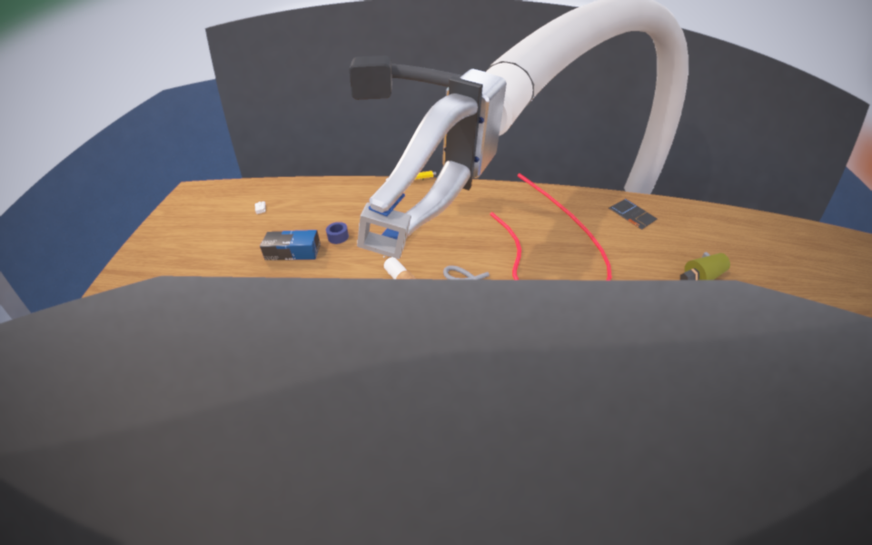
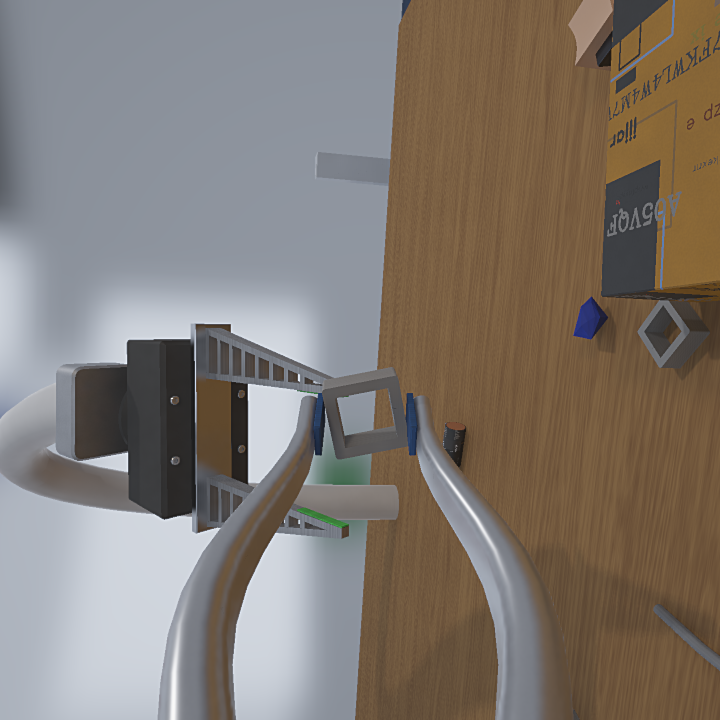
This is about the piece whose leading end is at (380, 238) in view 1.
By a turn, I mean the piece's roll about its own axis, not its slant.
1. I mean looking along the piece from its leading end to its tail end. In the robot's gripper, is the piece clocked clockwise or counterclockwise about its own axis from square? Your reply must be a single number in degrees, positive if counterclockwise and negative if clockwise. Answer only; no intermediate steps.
-11

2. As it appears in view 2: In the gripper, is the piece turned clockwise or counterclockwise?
Counterclockwise

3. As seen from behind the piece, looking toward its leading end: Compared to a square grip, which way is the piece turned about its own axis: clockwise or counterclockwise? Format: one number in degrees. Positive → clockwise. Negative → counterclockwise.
-11
